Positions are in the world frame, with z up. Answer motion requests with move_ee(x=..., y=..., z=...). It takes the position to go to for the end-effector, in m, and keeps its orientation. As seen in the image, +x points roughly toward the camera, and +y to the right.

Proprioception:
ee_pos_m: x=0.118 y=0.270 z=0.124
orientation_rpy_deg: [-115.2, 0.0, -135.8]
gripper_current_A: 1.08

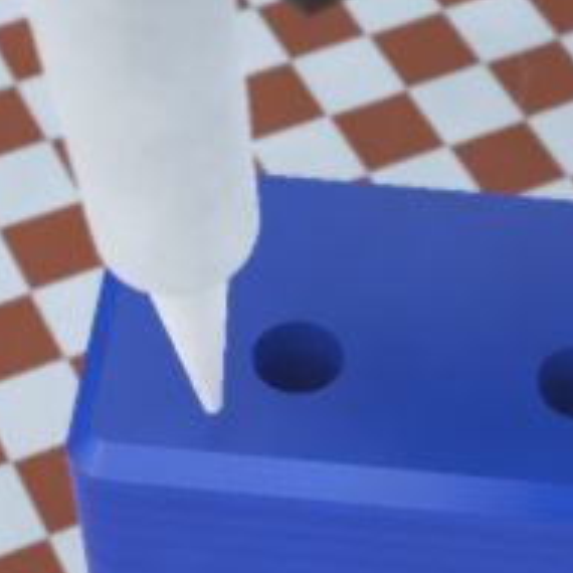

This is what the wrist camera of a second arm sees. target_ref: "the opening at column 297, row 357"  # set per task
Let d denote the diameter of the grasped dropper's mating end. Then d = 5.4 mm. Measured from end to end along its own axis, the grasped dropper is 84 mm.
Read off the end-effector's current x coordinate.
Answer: 0.118
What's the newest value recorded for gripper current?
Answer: 1.08 A
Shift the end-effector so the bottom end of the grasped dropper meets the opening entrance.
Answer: move_ee(x=0.113, y=0.275, z=0.122)
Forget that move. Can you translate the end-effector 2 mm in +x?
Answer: move_ee(x=0.120, y=0.270, z=0.124)
